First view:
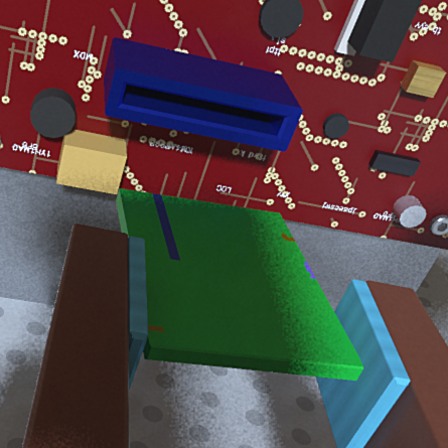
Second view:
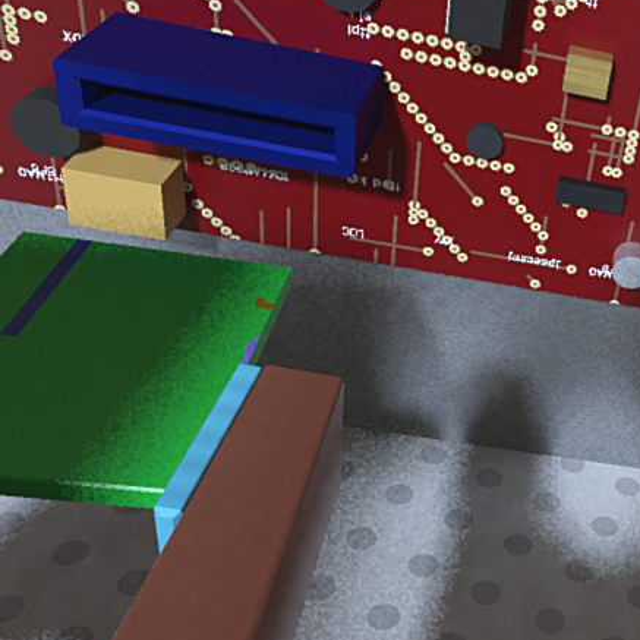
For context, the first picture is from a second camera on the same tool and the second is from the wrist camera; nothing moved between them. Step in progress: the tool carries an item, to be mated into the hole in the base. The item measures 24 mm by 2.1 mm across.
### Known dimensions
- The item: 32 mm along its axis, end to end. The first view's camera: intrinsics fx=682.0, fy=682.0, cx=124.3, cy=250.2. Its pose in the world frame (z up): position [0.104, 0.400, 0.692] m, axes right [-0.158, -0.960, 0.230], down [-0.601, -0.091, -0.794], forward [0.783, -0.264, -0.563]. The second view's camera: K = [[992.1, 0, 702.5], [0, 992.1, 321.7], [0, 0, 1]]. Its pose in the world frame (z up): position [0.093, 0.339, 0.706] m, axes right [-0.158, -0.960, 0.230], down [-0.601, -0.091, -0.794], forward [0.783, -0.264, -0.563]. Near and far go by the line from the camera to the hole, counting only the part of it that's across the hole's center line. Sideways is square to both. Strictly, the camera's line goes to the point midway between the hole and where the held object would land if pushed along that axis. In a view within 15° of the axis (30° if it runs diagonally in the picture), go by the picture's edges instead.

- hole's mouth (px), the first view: [204, 112]
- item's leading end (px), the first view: [199, 206]
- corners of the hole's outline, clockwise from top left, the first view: [126, 85], [285, 118], [278, 137], [121, 105]
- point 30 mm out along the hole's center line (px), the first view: [238, 220]
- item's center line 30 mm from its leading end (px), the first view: [253, 351]
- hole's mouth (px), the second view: [209, 120]
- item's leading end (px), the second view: [162, 257]
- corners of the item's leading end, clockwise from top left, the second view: [24, 230], [291, 266], [291, 283], [27, 249]
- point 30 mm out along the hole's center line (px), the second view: [71, 278]
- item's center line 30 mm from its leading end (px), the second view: [21, 468]
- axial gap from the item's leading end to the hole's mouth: 13.7 mm
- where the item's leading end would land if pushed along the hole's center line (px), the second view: [212, 191]
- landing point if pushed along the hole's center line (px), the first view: [188, 160]

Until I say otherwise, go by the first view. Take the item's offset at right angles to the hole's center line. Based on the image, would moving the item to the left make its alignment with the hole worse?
Yes

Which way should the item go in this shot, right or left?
It should go right.

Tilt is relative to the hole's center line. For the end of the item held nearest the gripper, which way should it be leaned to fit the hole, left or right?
left

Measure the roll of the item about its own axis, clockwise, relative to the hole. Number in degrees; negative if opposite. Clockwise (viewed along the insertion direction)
0

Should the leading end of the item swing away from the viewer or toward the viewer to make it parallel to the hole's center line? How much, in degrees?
0 degrees

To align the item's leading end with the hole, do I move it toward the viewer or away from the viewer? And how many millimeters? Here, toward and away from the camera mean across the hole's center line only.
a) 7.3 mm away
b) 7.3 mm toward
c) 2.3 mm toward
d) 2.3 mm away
b

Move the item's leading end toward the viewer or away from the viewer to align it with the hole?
toward

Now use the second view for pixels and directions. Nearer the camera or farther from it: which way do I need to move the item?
Nearer the camera.
